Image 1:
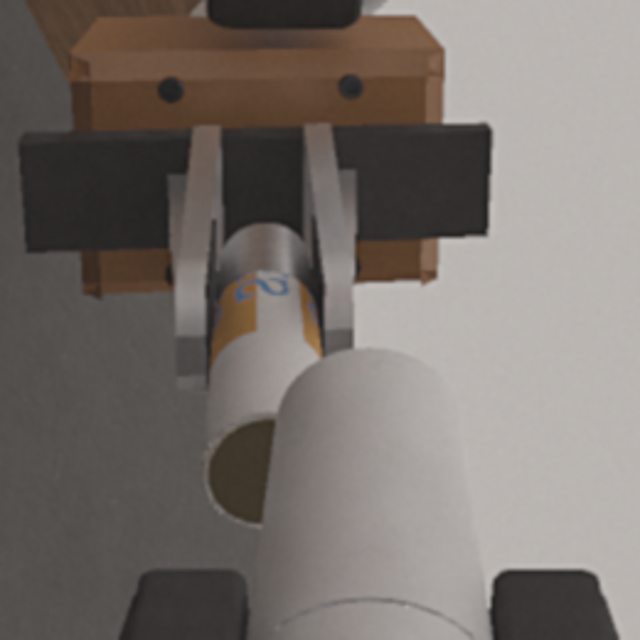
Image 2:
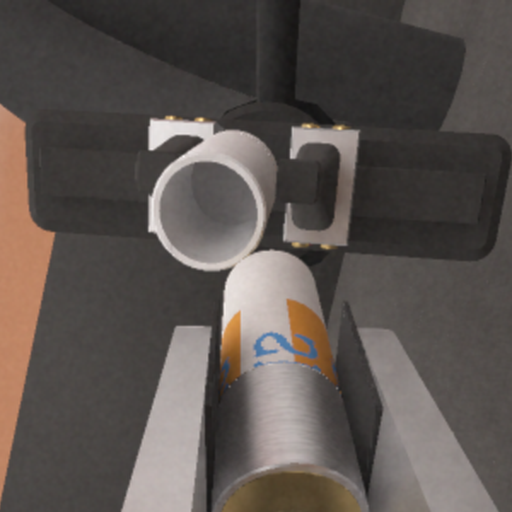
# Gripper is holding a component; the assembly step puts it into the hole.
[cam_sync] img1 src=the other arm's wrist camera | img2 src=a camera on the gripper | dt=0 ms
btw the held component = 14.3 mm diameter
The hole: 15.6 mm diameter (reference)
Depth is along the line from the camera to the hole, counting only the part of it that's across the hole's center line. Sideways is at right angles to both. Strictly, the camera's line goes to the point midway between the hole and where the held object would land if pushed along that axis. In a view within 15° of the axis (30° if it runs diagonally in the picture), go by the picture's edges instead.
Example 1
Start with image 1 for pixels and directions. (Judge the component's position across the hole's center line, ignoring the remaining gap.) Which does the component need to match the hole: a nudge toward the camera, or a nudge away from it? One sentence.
It needs a nudge toward the camera.
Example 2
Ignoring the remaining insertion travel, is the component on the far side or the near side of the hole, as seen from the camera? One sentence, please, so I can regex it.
It is on the far side.
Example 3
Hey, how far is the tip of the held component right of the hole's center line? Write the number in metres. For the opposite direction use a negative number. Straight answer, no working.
-0.010
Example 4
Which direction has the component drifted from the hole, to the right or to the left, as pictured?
It has drifted to the left.
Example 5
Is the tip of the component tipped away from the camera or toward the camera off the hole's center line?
Toward
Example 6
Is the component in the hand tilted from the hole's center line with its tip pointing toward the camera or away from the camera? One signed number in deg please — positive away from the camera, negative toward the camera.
-5.5
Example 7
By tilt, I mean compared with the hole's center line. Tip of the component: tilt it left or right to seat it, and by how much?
Left by 6.2°
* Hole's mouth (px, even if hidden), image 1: (369, 424)
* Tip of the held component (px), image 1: (268, 472)
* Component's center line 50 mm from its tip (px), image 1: (264, 264)
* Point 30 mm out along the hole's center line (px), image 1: (369, 264)
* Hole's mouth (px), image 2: (208, 214)
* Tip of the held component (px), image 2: (270, 293)
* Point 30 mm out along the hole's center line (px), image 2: (165, 271)
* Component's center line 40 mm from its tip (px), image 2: (284, 455)
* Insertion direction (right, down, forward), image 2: [0.11, -0.49, 0.86]
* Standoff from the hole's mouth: 0.005 m
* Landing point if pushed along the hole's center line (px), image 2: (272, 283)
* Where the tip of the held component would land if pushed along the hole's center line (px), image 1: (263, 508)
